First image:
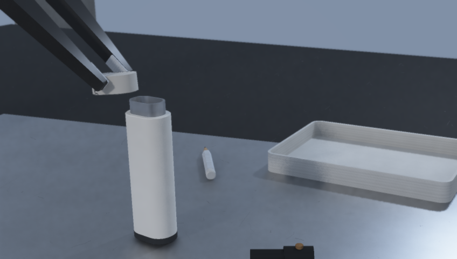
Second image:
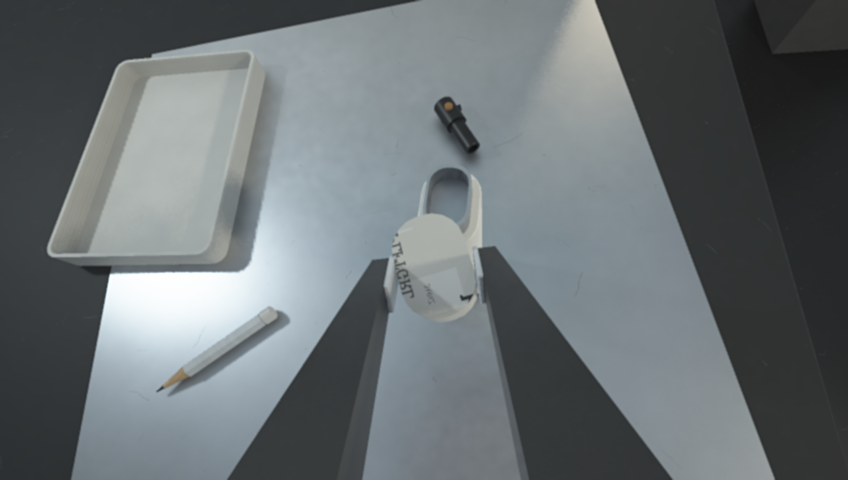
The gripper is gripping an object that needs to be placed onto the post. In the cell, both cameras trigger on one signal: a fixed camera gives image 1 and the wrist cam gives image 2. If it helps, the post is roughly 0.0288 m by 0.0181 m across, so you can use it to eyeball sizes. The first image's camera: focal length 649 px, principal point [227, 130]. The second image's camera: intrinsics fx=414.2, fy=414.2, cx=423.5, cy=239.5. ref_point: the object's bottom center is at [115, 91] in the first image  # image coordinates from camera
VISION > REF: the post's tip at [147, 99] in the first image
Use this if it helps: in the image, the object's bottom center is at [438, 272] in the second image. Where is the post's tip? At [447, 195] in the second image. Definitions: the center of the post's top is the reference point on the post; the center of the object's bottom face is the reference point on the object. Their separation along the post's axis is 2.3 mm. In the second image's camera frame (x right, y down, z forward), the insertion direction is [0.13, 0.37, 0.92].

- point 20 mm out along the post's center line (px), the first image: [145, 73]
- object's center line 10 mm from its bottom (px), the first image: [114, 78]
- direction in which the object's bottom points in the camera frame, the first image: [0.09, 0.97, 0.21]
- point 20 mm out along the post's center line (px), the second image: [442, 168]
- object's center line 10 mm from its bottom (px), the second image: [434, 266]
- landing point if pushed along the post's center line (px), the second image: [439, 274]
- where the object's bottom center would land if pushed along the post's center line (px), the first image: [115, 94]
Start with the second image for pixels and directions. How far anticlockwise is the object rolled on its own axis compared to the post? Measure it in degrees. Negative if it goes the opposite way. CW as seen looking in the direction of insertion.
22
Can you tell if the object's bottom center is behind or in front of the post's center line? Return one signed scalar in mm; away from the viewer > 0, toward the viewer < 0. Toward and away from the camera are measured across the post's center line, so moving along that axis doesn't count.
-30.9
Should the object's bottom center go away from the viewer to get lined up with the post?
yes
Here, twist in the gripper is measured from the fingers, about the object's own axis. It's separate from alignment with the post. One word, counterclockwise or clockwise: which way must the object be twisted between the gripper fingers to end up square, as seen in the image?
clockwise
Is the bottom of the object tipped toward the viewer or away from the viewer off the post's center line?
away
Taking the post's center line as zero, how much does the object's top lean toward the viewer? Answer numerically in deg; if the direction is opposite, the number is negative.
5
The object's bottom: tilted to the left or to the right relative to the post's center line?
right
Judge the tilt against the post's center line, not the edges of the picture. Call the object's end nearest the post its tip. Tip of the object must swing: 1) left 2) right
1
